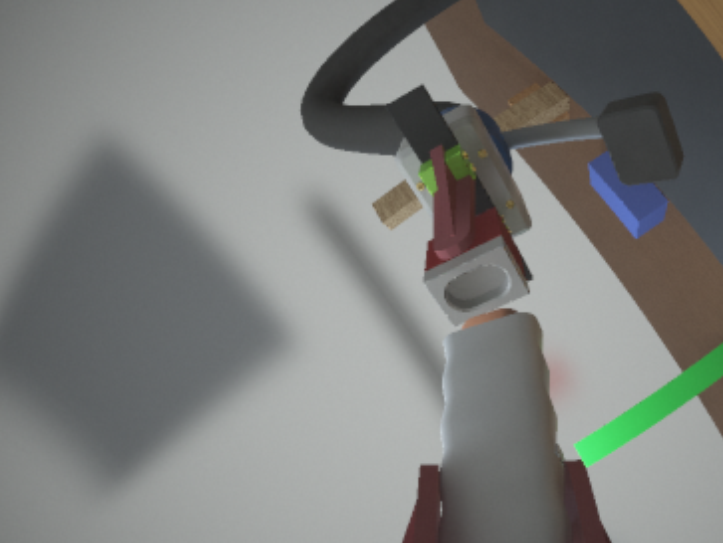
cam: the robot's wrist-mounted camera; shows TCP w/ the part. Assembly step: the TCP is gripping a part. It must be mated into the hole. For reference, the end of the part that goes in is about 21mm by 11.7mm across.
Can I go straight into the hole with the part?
No. Swing the part's rear end 6.5° closer to the camera, pivoting on its tip. Twist it 5.5° counterclockwise, as seen from its rear end. Move the part 4 mm left. Then slide it straight in.
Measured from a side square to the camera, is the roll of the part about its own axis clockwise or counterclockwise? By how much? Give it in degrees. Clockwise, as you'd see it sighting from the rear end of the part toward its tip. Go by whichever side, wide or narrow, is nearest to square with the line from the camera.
Counterclockwise, 17.4°
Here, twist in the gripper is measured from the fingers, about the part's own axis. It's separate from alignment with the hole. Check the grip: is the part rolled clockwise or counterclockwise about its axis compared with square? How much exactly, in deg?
Counterclockwise, 22.9°
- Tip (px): [492, 324]
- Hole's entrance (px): [477, 288]
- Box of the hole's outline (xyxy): [446, 266, 508, 310]
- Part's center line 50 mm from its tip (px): [500, 459]
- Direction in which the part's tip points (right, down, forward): [0.02, -0.68, 0.73]
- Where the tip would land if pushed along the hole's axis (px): [488, 288]
